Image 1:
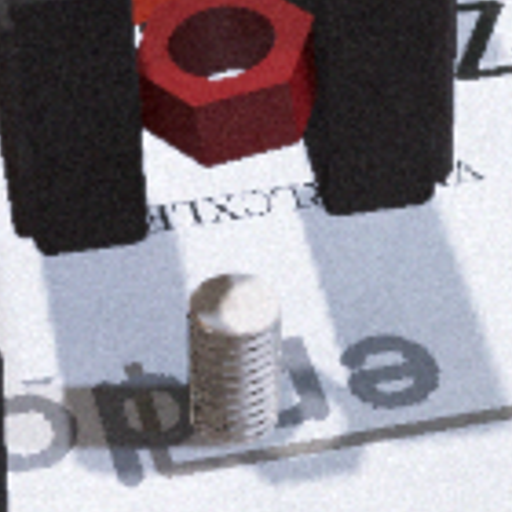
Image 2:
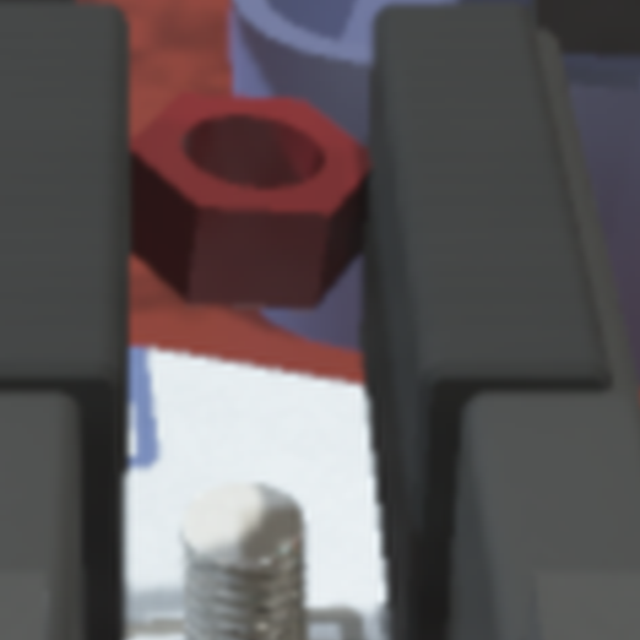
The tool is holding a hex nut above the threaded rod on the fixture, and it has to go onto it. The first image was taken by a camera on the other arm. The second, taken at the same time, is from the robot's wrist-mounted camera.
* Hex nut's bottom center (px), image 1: (232, 106)
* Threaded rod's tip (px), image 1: (234, 301)
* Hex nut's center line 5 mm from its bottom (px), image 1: (224, 59)
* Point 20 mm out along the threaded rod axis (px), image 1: (234, 111)
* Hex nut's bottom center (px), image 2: (239, 250)
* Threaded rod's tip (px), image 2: (243, 519)
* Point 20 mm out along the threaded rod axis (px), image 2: (236, 257)
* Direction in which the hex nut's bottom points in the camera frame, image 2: [-0.11, 0.90, 0.43]
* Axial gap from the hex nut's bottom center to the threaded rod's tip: 20.5 mm
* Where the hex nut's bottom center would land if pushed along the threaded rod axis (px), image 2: (246, 519)
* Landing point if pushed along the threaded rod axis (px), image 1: (232, 301)
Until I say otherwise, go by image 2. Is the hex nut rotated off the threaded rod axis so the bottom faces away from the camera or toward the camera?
Toward
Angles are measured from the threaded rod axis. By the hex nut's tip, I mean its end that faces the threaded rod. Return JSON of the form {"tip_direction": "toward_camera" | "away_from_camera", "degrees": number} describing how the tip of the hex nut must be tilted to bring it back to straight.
{"tip_direction": "away_from_camera", "degrees": 3}
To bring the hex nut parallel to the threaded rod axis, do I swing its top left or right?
Left
